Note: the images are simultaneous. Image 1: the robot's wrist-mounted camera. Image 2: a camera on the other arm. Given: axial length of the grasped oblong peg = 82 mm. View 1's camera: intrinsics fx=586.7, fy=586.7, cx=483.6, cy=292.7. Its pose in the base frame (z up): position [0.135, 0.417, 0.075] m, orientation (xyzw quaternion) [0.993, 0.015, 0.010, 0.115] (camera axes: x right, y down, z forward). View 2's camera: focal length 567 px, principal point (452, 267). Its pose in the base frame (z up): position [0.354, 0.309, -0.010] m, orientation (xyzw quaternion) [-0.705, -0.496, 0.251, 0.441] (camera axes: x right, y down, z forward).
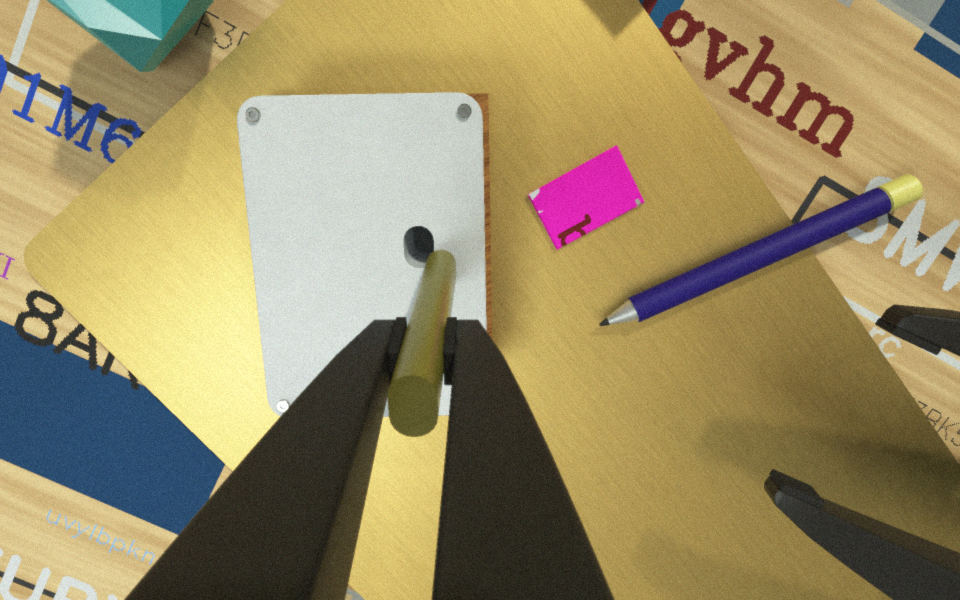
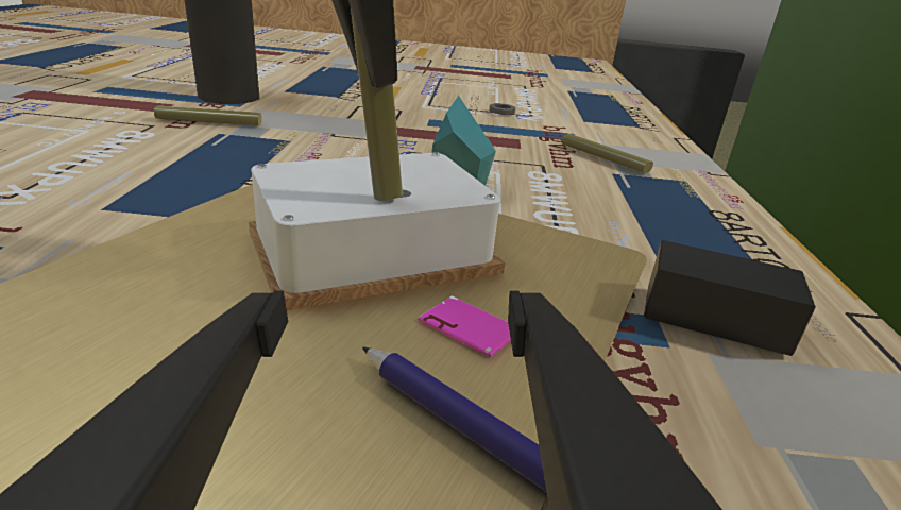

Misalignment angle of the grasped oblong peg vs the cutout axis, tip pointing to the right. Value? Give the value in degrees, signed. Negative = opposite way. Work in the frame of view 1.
+0.8

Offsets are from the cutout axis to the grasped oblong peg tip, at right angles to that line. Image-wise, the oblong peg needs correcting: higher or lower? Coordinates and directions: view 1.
Higher

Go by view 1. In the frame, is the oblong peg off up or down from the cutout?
down

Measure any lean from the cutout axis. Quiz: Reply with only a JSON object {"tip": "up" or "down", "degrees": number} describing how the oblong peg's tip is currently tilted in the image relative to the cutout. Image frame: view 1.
{"tip": "up", "degrees": 7.4}
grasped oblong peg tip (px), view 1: (441, 269)
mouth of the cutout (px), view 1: (418, 247)
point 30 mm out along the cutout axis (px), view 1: (408, 264)
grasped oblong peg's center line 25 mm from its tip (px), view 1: (435, 298)
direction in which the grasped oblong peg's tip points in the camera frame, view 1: [0.00, -0.35, 0.94]
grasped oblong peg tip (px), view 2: (388, 195)
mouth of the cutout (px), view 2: (397, 193)
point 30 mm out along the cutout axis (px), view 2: (399, 130)
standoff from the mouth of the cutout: 3 mm
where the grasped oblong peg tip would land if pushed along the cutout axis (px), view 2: (388, 200)
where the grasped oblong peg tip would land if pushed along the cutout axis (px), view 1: (441, 268)

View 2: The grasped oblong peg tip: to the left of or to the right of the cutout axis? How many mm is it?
4 mm left

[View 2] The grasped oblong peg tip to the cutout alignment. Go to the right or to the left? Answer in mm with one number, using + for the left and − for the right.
-4
